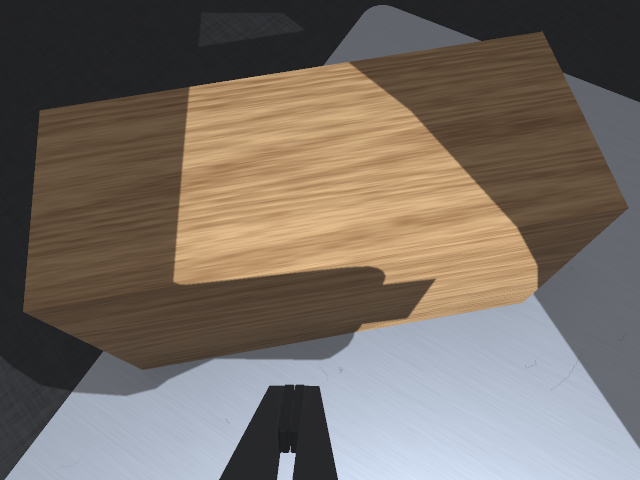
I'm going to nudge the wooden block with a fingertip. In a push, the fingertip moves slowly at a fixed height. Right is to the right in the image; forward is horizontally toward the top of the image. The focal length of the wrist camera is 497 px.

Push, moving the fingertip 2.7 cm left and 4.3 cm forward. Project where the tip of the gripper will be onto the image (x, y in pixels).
(194, 224)

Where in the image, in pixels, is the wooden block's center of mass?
(318, 221)

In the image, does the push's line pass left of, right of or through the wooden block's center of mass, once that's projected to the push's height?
Left of it

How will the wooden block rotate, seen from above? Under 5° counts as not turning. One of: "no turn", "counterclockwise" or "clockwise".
clockwise
